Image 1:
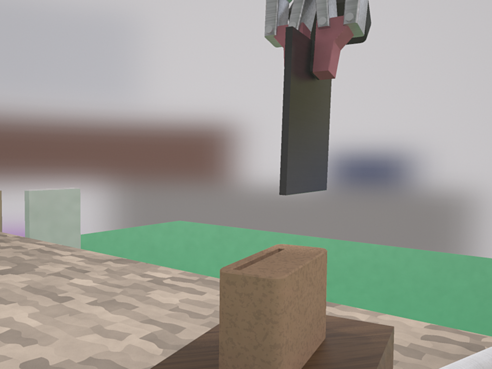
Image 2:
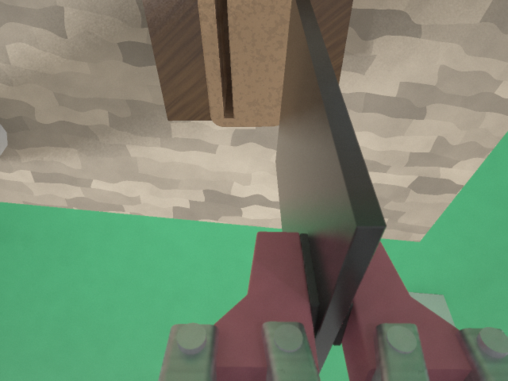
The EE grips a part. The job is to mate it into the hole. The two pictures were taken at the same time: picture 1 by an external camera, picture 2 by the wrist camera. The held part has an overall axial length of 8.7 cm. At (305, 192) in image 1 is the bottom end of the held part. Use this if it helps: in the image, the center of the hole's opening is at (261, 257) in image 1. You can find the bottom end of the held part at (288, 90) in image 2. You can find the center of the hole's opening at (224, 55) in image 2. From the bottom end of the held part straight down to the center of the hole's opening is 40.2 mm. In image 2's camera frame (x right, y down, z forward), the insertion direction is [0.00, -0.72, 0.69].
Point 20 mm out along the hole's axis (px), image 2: (221, 79)
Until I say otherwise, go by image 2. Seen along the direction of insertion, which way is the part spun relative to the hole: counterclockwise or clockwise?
It's spun clockwise.
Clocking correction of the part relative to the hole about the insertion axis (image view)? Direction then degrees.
CCW 3 deg
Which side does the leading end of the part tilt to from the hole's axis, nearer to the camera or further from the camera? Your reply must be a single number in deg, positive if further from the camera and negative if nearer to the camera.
0
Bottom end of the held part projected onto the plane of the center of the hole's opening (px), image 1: (304, 259)
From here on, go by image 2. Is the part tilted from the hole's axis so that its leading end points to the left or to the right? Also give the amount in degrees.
Left, 1°
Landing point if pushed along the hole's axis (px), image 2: (282, 39)
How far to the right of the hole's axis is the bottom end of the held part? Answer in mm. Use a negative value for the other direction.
25
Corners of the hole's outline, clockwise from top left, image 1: (231, 269), (278, 248), (285, 248), (239, 270)
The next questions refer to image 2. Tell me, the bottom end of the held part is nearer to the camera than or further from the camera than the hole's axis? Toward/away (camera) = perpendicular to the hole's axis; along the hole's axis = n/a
Nearer
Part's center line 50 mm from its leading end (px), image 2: (305, 195)
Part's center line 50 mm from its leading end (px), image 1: (309, 106)
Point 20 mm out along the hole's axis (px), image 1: (261, 224)
